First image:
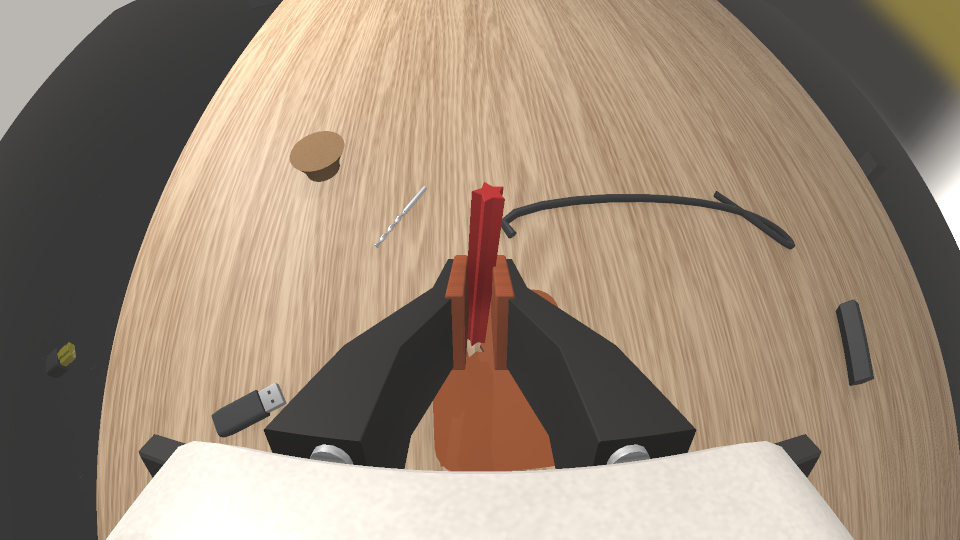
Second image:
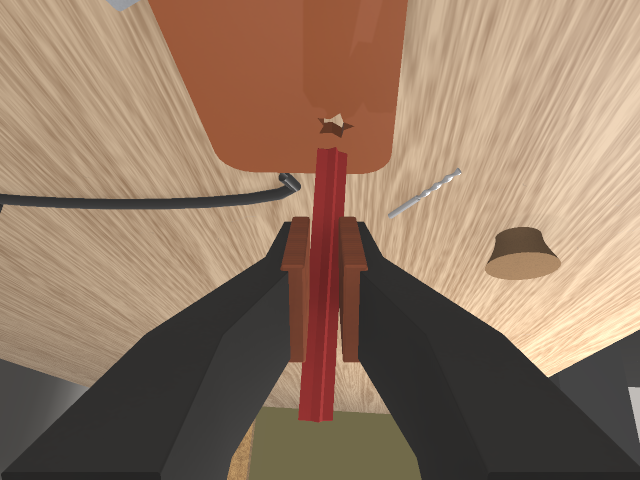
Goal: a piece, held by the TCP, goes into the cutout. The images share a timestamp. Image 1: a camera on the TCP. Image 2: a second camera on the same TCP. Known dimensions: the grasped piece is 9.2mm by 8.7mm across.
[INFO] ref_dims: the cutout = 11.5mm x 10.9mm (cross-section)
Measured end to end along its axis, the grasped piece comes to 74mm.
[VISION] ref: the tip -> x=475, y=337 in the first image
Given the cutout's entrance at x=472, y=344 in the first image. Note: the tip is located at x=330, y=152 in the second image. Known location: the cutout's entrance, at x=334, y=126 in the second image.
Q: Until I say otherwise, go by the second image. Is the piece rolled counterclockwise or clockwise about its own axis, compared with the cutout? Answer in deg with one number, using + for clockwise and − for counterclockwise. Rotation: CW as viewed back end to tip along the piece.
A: 3.7
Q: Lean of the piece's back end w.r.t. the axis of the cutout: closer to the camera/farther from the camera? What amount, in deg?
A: 12.9 deg farther
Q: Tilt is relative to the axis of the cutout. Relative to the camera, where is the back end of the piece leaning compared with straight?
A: Away from the camera
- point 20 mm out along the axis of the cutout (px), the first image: x=475, y=329
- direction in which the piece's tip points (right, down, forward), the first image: [-0.06, 0.66, 0.75]
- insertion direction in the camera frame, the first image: [-0.06, 0.47, 0.88]
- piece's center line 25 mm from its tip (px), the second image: x=325, y=235
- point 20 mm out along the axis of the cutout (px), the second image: x=330, y=182
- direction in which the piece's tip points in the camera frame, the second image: [0.06, -0.97, 0.23]
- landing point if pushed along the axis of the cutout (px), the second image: x=332, y=126
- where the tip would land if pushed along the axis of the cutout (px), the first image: x=474, y=344
